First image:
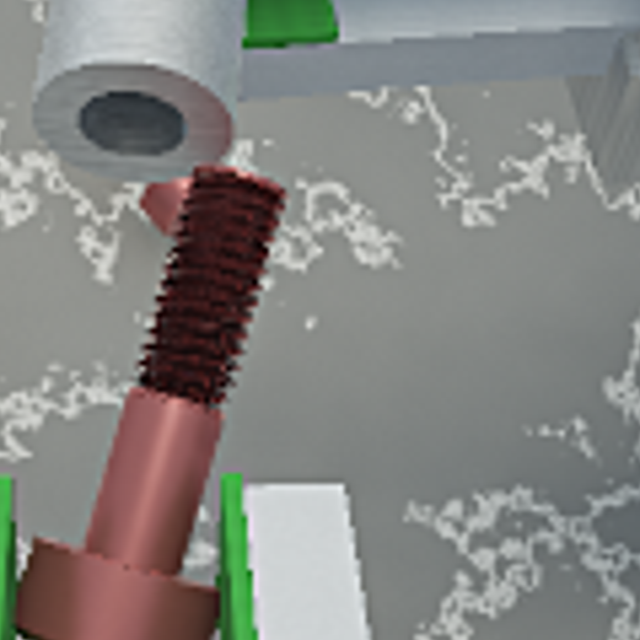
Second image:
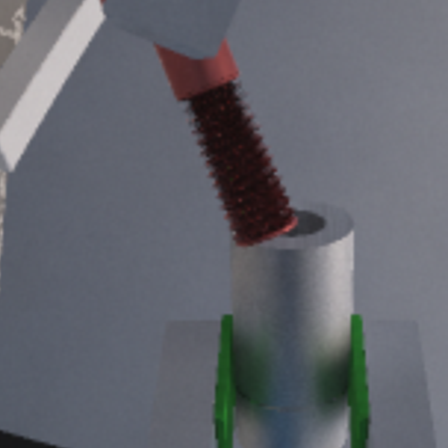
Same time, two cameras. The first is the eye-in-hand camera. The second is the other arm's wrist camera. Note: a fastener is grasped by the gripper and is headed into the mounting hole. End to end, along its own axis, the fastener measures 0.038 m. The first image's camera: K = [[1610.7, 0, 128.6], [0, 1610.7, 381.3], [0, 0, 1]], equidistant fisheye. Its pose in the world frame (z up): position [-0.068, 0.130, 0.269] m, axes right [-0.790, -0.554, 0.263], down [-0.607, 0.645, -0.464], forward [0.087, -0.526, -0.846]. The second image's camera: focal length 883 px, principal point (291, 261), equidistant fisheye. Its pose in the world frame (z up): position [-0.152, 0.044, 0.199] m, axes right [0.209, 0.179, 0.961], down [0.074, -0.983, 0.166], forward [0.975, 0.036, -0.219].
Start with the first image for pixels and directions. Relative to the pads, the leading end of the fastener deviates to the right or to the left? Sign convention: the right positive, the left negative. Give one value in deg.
+17
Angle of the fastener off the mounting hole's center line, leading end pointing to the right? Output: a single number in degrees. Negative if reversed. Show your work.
Leading end at (241, 180)
30 mm back along its center line: (132, 556)
If it were straight, that would be at (206, 542)
The difference has a component of 69.5 px to the left
At about 13.93 px/mm, that's 69.5 / 13.93 = 5.0 mm
Its rear end leans asin(5.0 / 30) = 10° that way, so its leading end points to the right
So: +10
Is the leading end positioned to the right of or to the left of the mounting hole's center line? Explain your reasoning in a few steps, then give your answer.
Leading end at (241, 180), mounting hole at (132, 125)
Gap along the axis ≈ 2.3 mm
Pushed straight in, it lands at (243, 155)
Its miss has a component of 114.2 px to the right
Scale that way ≈ 12.97 px/mm
Offset = 114.2 / 12.97 = 8.8 mm
So: right
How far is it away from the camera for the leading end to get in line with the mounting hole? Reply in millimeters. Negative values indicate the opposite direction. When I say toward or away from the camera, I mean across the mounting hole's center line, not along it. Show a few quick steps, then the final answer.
The first image: leading end at (241, 180), mounting hole at (132, 125)
The second image: leading end at (267, 233), mounting hole at (291, 222)
Let g be the gap along the axis, d the offset away from the first image's camera, and s the offset to the right in the first image
s ≈ 8.8 mm
In the first image it looks 3.0 mm out along the axis: 0.81 g + 0.59 d - 0.03 s = 3.0
In the second image it looks -2.7 mm across the axis (right is positive): -1.0 d - 0.05 s = -2.7
Solving: g = 2.4 mm, d = 2.3 mm
So: -2.3
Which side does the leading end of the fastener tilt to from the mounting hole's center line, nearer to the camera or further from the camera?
nearer
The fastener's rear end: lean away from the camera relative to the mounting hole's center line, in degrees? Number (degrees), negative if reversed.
+22
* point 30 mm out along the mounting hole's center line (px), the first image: (83, 483)
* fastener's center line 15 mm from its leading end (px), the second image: (218, 111)
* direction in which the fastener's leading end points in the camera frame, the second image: [0.37, 0.90, 0.23]
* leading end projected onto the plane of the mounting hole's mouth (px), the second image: (268, 252)
